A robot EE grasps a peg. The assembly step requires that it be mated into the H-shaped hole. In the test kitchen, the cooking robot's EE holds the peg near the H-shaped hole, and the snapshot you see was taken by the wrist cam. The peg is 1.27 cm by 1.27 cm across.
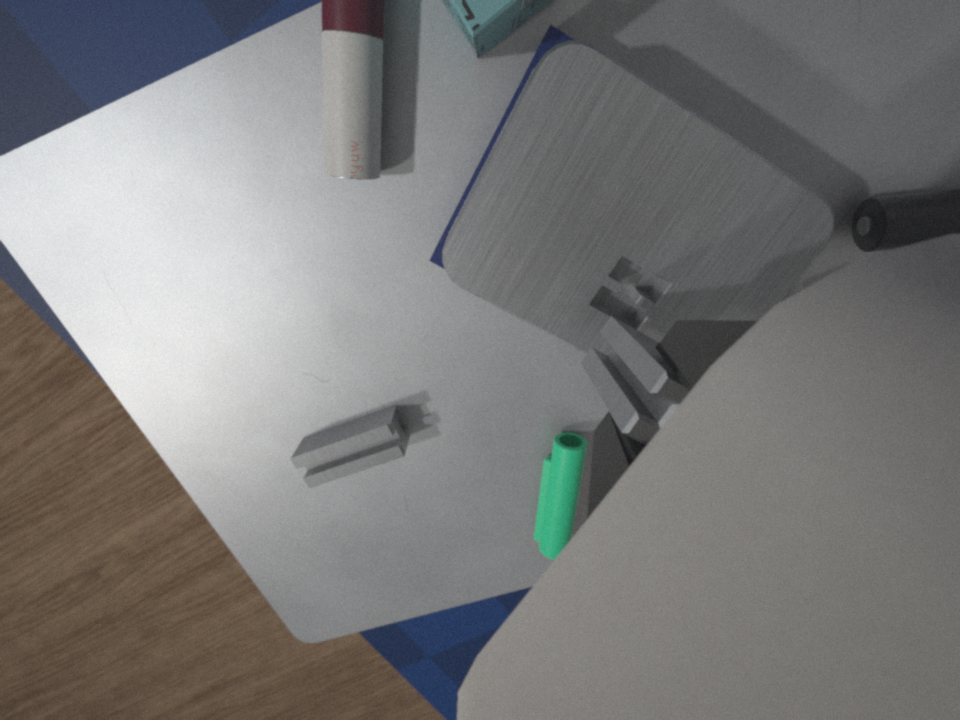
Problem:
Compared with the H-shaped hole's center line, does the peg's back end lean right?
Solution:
yes
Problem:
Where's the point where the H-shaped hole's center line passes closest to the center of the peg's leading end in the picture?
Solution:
(642, 310)
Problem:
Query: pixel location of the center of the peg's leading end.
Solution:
(618, 351)
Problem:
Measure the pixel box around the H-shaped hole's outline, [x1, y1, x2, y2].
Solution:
[593, 256, 666, 331]
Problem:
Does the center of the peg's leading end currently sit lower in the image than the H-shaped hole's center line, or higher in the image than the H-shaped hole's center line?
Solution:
lower
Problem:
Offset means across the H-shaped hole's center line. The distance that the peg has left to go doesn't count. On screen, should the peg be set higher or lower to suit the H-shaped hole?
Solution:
higher
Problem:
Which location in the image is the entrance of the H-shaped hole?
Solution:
(629, 294)
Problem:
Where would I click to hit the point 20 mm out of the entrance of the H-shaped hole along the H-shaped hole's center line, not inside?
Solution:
(652, 322)
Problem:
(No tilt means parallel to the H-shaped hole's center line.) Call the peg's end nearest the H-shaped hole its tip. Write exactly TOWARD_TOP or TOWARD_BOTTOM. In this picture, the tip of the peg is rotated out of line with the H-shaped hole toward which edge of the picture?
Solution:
TOWARD_BOTTOM
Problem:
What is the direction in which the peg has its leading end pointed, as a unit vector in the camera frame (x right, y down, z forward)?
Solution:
[-0.02, -0.34, 0.94]
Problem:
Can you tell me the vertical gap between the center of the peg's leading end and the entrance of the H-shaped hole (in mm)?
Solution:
12
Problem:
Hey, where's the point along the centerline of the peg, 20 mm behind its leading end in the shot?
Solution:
(645, 384)
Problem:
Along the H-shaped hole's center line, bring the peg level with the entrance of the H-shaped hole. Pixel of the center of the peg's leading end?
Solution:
(607, 332)
